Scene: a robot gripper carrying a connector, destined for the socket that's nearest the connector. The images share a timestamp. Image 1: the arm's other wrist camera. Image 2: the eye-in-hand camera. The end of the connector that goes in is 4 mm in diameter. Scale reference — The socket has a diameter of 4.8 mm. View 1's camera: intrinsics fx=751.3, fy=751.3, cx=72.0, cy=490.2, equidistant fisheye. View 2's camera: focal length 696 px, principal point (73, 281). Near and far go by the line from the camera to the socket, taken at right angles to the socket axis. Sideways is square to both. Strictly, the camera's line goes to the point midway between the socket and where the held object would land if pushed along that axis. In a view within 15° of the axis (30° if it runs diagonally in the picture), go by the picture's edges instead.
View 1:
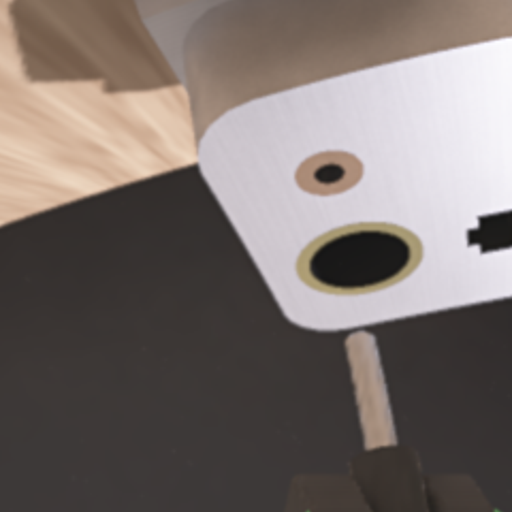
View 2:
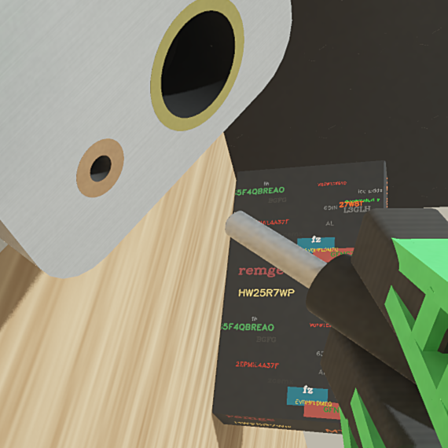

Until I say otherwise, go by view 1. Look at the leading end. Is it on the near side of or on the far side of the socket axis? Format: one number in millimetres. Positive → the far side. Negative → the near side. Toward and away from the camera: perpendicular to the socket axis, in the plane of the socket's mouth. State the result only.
3

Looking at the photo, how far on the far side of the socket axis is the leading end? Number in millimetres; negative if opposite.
3

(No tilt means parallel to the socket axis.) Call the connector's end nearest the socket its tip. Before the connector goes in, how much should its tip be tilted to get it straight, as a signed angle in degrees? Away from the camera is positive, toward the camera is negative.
-5°

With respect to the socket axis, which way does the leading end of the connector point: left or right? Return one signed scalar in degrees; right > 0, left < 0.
-2
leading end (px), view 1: (359, 337)
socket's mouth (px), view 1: (329, 173)
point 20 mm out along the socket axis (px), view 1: (355, 287)
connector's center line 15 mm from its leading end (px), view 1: (379, 438)
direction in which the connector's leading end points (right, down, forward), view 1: [0.00, -0.93, 0.38]
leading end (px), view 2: (232, 221)
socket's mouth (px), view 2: (100, 168)
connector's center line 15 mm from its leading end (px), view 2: (312, 272)
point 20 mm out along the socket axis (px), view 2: (187, 216)
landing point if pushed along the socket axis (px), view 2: (115, 159)
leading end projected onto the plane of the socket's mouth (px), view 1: (327, 188)

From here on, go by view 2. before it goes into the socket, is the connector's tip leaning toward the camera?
no

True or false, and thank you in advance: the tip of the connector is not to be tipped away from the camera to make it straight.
True

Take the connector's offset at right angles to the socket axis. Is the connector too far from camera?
Yes

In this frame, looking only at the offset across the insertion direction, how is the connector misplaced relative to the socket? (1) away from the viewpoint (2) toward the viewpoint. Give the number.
1
